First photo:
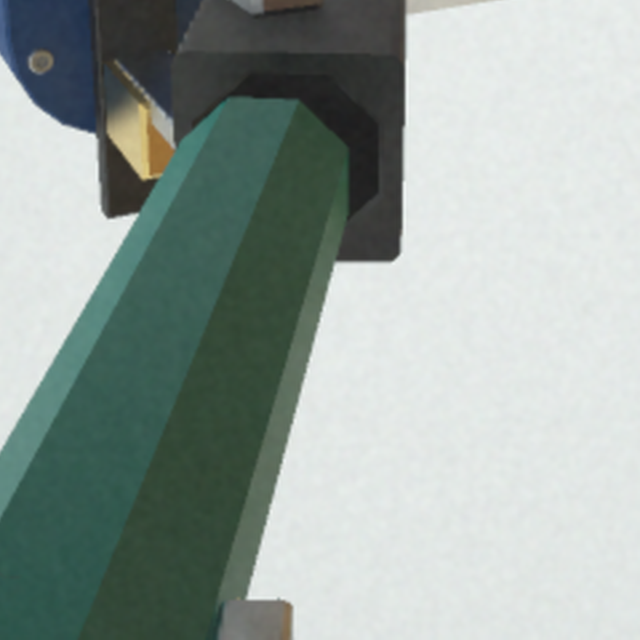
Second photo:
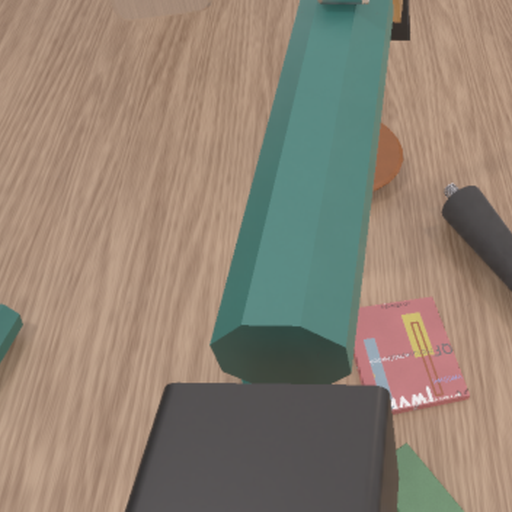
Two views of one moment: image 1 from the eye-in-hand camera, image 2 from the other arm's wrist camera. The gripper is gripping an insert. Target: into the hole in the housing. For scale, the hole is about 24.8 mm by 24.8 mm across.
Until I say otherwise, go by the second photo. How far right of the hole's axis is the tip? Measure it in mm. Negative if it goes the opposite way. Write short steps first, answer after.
Tip at (282, 359), hole at (291, 437)
Gap along the axis ≈ 12.4 mm
Pushed straight in, it lands at (267, 431)
Its miss has a component of 24.2 px left
Scale that way ≈ 6.71 px/mm
Offset = 24.2 / 6.71 = 3.6 mm
=> -3.6

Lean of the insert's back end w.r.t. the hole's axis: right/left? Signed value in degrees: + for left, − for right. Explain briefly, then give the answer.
Tip at (282, 359)
50 mm back along its center line: (323, 140)
If it were straight, that would be at (324, 152)
The difference has a component of 2.8 px left
At about 4.86 px/mm, that's 2.8 / 4.86 = 0.6 mm
Its back end leans asin(0.6 / 50) = 1° that way, so its tip points right
=> 1

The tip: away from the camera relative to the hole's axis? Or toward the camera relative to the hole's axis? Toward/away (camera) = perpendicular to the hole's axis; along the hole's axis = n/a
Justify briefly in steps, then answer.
The second photo: tip at (282, 359), hole at (291, 437)
The first photo: tip at (265, 176), hole at (288, 160)
Let g be the gap along the axis, d the offset away from the second photo's camera, and s the offset to the right in the second photo
s ≈ -3.6 mm
In the second photo it looks 11.6 mm out along the axis: 0.9 g - 0.43 d - 0.01 s = 11.6
In the first photo it looks -2.5 mm across the axis (right is positive): 0.9 d + 0.43 s = -2.5
Solving: g = 12.3 mm, d = -1.1 mm
=> Toward

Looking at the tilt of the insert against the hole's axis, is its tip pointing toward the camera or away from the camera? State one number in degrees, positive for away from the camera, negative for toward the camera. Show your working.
Tip at (282, 359)
50 mm back along its center line: (323, 140)
If it were straight, that would be at (324, 152)
The difference has a component of 12.2 px toward the camera
At about 3.5 px/mm, that's 12.2 / 3.5 = 3.5 mm
Its back end leans asin(3.5 / 50) = 4° that way, so its tip points away from the camera
=> 4
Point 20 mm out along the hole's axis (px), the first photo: (274, 226)
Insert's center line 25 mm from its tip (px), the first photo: (225, 271)
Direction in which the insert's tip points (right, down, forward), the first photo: [0.06, -0.32, 0.95]
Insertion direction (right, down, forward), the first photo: [-0.01, -0.31, 0.95]
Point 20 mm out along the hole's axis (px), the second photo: (310, 327)
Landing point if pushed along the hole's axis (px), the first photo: (274, 138)

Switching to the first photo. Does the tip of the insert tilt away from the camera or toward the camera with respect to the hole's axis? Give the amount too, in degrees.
1° toward
